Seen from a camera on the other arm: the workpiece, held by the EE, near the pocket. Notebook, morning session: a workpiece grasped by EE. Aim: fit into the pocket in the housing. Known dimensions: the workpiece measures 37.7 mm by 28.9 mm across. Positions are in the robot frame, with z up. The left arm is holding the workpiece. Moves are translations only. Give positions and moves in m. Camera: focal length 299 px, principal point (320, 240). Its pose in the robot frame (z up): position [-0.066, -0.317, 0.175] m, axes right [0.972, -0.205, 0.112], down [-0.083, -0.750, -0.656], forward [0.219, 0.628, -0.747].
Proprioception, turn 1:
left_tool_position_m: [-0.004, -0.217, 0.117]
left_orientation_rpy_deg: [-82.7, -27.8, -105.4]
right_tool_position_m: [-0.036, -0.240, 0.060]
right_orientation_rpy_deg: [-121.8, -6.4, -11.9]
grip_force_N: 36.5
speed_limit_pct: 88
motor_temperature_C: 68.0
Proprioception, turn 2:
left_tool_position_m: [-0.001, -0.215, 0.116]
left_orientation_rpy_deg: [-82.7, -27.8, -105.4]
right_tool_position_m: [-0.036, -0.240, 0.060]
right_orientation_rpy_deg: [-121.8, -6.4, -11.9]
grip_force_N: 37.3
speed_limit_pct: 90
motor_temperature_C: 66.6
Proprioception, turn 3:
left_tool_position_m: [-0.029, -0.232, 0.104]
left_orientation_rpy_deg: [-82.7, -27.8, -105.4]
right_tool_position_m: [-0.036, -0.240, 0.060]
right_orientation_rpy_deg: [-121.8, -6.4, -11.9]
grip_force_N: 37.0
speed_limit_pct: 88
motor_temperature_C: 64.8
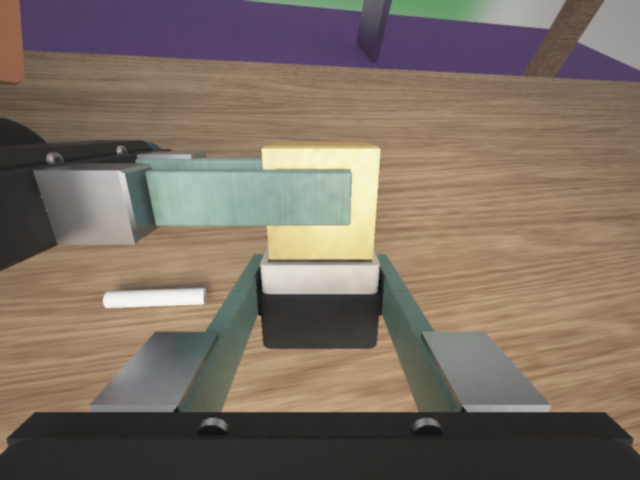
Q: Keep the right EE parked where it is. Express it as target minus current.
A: [0.000, 0.000, 0.000]
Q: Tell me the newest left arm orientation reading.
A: [-82.7, -27.8, -105.4]
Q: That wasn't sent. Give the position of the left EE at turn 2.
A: [-0.001, -0.215, 0.116]
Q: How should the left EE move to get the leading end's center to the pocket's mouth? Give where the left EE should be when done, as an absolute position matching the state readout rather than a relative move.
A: [-0.029, -0.230, 0.101]
